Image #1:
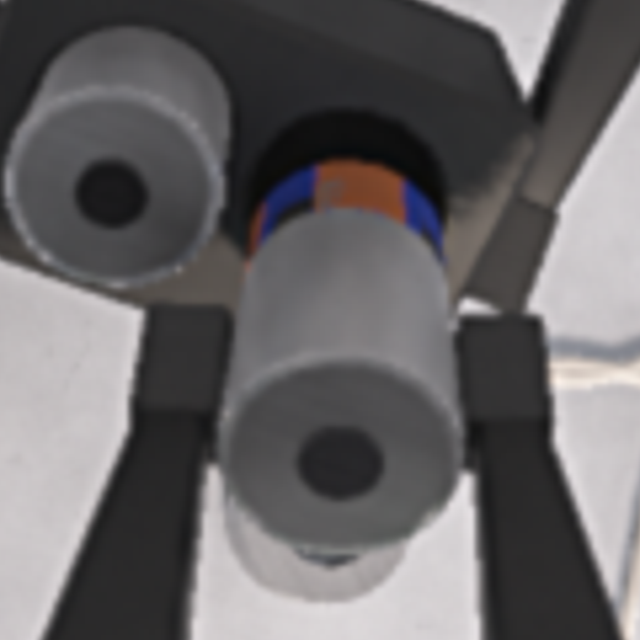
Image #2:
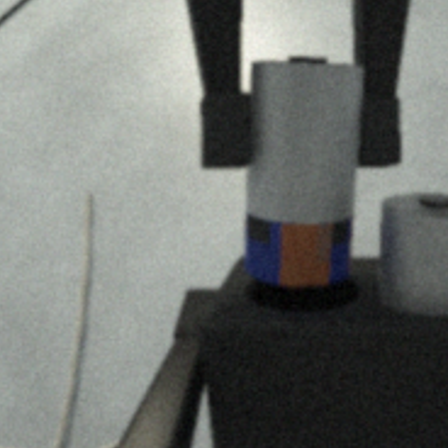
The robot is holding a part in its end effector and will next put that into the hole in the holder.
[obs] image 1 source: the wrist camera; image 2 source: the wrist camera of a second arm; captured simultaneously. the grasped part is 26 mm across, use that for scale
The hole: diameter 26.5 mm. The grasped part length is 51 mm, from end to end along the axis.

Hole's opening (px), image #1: [345, 204]
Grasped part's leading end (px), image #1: [346, 250]
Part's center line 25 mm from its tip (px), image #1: [343, 341]
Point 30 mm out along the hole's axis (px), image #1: [354, 311]
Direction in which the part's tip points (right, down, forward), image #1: [0.00, -0.45, 0.89]
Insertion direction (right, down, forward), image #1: [-0.05, -0.45, 0.89]
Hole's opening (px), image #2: [304, 288]
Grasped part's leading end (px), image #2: [297, 269]
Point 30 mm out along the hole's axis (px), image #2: [303, 165]
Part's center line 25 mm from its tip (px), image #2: [301, 168]
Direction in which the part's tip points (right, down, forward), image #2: [-0.07, 0.95, 0.31]
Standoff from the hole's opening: 3.2 mm
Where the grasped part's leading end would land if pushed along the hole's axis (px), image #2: [297, 281]
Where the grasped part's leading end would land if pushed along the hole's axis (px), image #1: [345, 239]
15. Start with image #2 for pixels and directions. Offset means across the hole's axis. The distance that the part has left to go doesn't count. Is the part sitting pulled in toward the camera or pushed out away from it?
Pushed out away from the camera, 5.0 mm.
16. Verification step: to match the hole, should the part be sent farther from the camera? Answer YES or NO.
NO
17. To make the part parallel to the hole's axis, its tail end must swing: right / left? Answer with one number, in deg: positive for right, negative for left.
-3
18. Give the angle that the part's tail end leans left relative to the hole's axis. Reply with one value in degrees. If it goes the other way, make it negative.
-3
